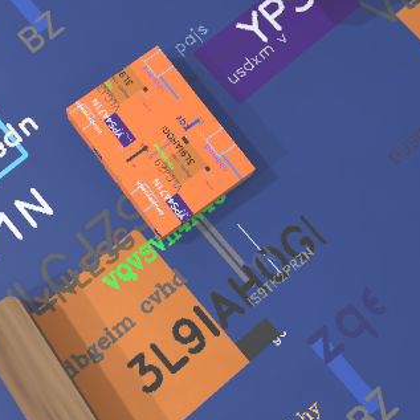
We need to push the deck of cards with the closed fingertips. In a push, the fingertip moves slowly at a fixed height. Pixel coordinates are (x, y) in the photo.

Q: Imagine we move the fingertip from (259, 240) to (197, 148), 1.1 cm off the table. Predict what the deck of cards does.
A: It slides, and turns counterclockwise by about 25° (seen from above).

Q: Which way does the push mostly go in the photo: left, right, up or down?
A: up
